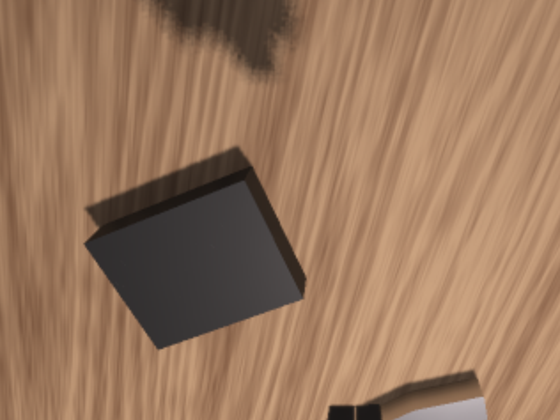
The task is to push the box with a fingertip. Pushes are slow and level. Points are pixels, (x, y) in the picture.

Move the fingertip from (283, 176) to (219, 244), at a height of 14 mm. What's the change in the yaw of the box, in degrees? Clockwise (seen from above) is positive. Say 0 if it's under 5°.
0
